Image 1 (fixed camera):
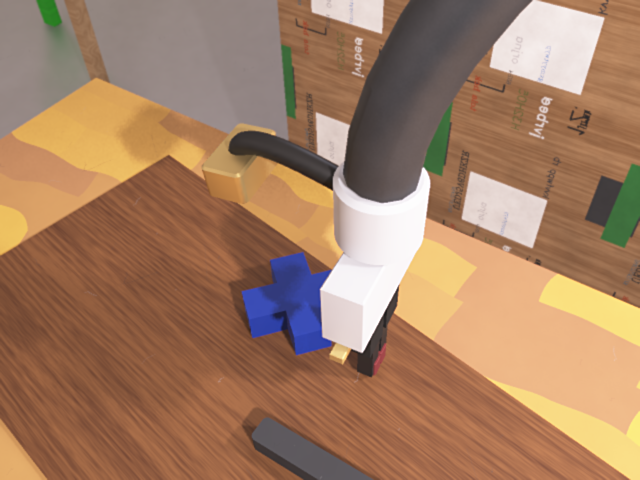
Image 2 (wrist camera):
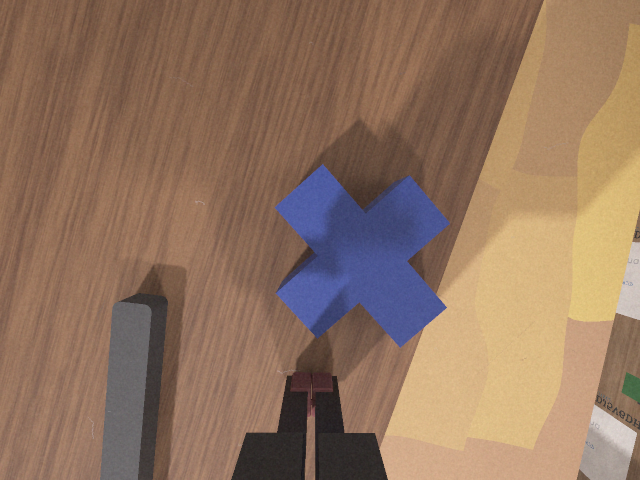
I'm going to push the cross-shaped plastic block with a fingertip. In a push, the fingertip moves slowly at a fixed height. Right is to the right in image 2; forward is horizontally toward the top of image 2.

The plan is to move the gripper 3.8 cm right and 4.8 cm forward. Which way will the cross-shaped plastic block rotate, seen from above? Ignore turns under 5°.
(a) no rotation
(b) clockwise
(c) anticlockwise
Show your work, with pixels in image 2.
The push goes from (311, 385) to (386, 294).
In image 2, it goes mostly up.
The center of mass is at (358, 254).
The push's line passes right of the center of mass.
Pushing up, right of the center of mass, turns it counterclockwise.
Answer: c

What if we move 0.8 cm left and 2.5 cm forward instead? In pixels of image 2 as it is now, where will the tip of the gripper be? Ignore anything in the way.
(295, 339)
